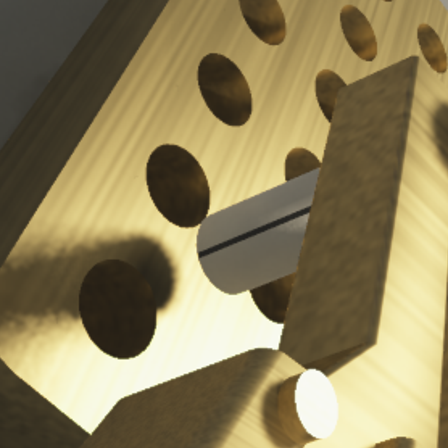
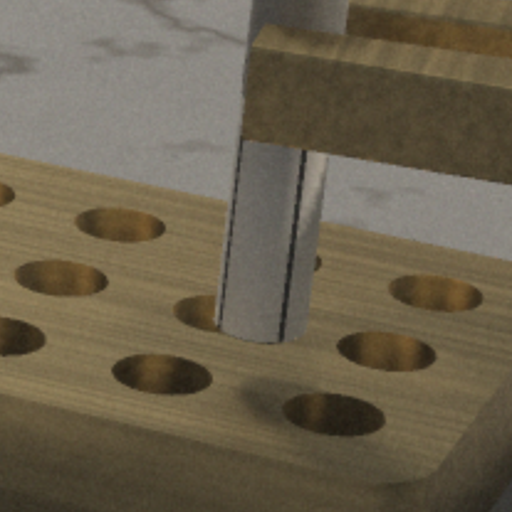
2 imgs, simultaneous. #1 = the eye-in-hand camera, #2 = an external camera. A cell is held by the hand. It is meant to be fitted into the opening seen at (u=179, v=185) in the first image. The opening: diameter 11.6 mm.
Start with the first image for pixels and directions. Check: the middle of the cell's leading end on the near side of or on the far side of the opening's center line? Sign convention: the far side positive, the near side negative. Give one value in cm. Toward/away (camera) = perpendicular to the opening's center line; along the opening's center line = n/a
-0.40
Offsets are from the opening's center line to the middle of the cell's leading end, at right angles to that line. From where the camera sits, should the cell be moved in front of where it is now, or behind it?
behind
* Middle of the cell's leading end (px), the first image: (223, 254)
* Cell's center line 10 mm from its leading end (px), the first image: (287, 228)
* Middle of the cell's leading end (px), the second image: (260, 327)
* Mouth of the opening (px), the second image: (162, 374)
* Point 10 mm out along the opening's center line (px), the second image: (170, 294)
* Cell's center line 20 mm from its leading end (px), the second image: (280, 164)
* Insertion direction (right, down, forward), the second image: [-0.04, 0.90, 0.44]
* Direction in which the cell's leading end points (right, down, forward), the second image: [-0.04, 0.90, 0.44]
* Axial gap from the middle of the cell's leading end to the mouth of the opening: 0.56 cm
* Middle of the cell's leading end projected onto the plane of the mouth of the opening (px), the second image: (254, 371)
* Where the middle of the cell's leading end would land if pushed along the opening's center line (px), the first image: (189, 268)
